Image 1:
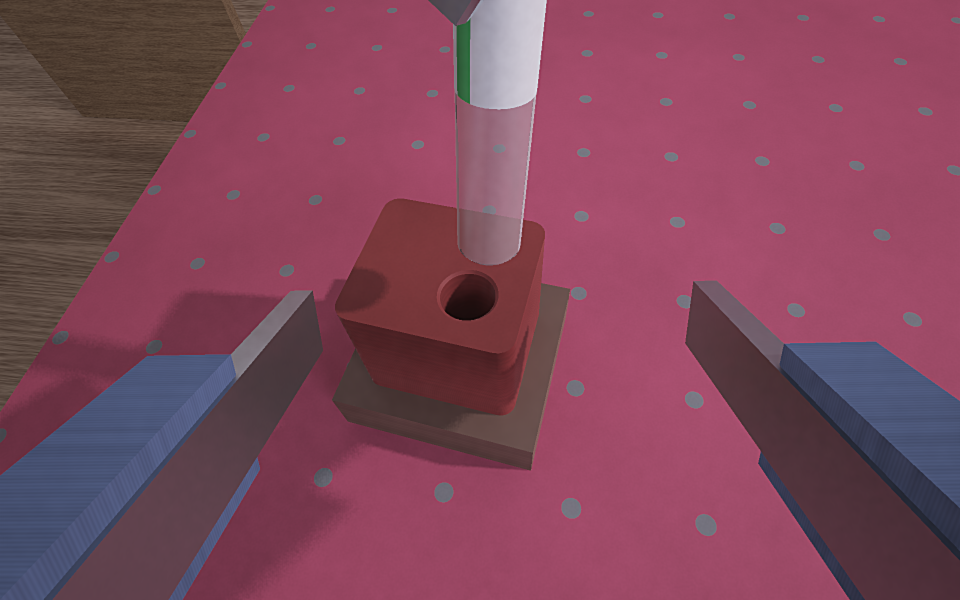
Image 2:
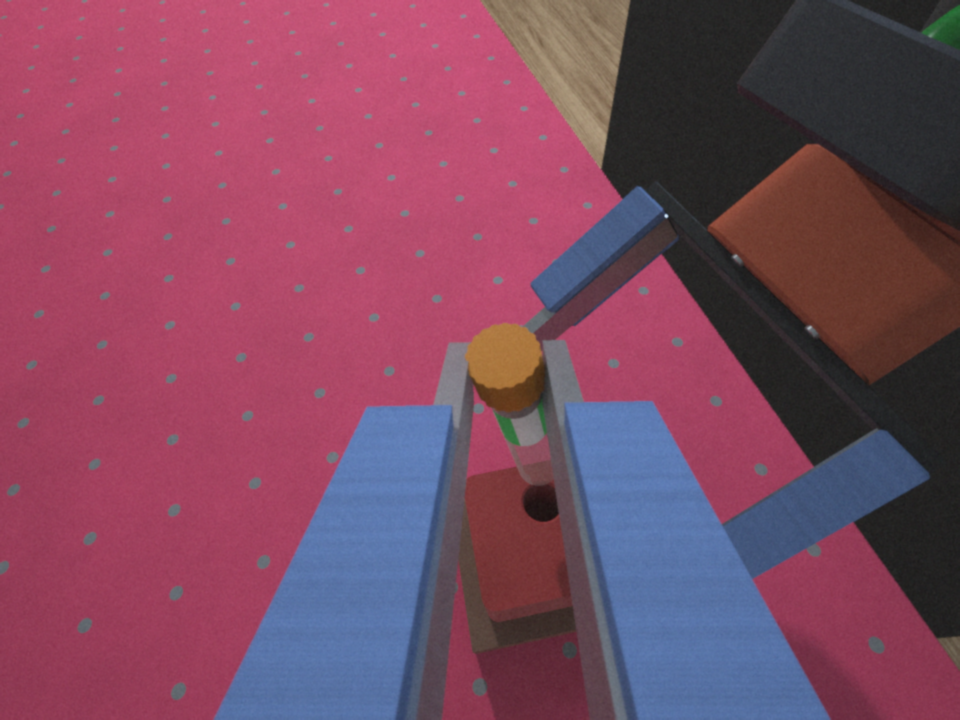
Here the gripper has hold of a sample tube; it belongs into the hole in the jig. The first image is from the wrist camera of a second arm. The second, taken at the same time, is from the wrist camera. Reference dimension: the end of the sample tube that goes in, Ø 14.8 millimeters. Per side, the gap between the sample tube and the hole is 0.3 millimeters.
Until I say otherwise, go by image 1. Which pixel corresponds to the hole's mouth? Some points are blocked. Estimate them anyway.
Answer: [467, 294]
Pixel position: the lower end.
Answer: [488, 245]
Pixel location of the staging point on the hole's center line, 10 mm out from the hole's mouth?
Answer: [464, 273]
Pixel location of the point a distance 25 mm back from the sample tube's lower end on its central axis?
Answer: [492, 154]
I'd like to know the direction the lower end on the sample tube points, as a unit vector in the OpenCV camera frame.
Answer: [-0.02, 0.65, 0.76]
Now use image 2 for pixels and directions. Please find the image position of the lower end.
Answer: [538, 466]
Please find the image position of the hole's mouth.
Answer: [542, 501]
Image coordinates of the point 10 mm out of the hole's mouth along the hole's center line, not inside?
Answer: [543, 494]
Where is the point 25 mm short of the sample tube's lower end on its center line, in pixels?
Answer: [530, 440]
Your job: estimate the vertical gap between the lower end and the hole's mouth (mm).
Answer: 23
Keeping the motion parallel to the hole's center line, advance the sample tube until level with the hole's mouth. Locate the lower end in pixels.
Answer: [536, 485]
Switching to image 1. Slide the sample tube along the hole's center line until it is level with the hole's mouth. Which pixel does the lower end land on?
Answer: [491, 297]
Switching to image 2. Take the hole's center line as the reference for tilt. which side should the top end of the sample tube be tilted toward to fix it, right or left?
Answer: right
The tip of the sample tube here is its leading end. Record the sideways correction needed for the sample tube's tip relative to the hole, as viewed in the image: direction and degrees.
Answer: Left, 9°
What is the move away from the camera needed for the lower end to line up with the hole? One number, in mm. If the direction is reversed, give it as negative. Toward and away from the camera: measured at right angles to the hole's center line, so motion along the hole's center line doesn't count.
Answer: -6
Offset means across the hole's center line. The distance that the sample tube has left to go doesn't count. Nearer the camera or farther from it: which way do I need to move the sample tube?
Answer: Nearer the camera.
